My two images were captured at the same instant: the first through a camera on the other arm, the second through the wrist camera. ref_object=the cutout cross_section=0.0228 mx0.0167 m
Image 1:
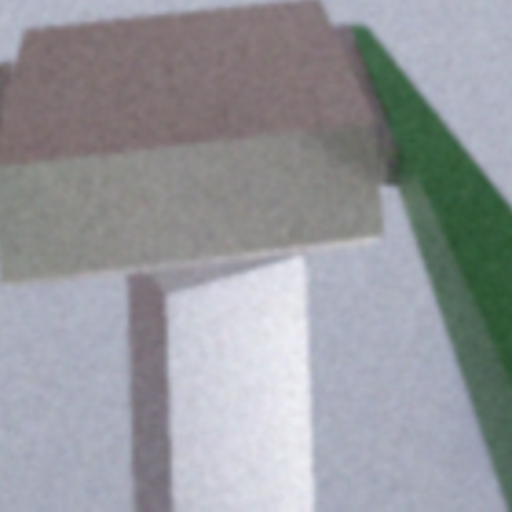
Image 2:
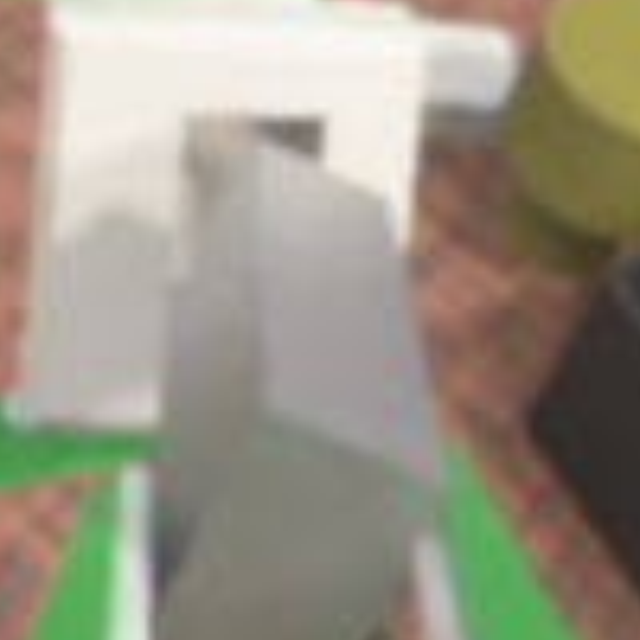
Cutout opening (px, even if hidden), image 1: [210, 173]
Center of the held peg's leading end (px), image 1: [213, 249]
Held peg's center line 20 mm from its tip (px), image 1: [217, 384]
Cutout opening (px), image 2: [248, 209]
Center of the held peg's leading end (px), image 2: [278, 255]
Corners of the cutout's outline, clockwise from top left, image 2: [184, 110], [328, 116], [311, 306], [168, 302]
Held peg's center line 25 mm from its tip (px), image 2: [284, 363]
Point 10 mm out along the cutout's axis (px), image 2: [256, 240]
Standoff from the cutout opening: 13.1 mm
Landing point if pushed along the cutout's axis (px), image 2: [266, 213]
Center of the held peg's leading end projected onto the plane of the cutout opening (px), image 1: [206, 166]
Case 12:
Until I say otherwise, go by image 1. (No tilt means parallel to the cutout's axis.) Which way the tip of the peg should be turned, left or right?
It should be turned to the left.
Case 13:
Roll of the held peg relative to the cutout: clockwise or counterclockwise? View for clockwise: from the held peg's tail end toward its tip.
Clockwise
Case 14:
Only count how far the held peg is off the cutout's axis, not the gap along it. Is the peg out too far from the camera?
Yes
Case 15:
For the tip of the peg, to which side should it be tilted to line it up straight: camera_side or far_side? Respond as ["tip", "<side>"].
["tip", "camera_side"]
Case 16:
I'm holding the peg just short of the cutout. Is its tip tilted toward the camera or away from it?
Away from the camera.
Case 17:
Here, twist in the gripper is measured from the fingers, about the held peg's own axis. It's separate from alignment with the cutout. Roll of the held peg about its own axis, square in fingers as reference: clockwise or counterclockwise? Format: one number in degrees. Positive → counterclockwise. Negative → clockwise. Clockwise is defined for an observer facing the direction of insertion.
-31
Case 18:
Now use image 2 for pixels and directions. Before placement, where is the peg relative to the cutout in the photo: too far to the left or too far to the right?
It's too far to the right.
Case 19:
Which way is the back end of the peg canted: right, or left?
It's canted left.
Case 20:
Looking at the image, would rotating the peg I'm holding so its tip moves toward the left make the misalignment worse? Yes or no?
No
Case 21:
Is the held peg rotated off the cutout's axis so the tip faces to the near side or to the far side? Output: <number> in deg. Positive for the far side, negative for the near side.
-1
